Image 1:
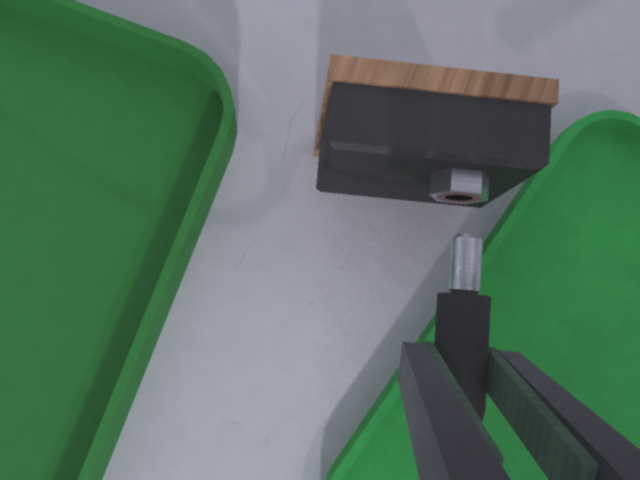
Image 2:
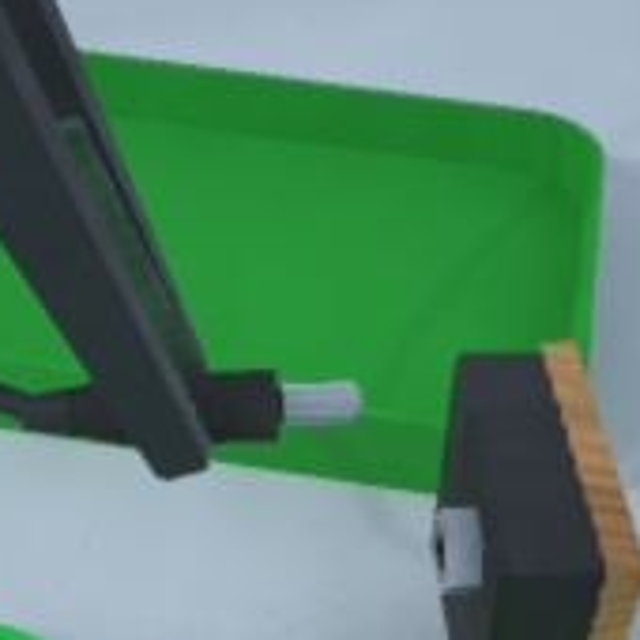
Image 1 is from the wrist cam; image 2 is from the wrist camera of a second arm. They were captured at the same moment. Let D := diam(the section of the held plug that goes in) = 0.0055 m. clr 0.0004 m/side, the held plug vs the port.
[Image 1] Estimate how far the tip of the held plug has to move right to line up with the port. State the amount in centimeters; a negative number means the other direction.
-0.2
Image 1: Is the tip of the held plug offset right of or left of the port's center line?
right
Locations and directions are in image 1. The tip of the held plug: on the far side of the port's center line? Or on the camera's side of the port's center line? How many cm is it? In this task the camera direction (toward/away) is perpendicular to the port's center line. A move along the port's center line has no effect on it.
2.6 cm to the camera's side
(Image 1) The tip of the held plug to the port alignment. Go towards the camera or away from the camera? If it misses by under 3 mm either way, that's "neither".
away
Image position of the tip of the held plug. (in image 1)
[467, 235]
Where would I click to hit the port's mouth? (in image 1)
[458, 197]
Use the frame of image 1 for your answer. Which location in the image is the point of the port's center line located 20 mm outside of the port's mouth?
[453, 286]
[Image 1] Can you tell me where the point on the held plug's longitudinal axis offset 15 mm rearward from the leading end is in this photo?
[462, 317]
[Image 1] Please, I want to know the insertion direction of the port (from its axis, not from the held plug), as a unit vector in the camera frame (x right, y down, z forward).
[0.09, -0.99, 0.15]
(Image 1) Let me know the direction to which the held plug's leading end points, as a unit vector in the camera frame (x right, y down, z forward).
[0.09, -0.99, 0.14]
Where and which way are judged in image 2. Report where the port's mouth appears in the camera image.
[441, 552]
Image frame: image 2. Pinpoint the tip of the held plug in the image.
[359, 402]
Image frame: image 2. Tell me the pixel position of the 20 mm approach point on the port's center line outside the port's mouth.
[305, 557]
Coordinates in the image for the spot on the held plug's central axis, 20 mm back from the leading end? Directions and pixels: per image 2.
[208, 407]
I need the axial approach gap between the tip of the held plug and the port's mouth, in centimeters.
1.3
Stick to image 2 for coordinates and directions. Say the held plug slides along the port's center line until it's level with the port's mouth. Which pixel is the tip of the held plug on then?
[454, 400]
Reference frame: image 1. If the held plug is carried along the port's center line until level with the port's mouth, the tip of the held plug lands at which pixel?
[471, 166]
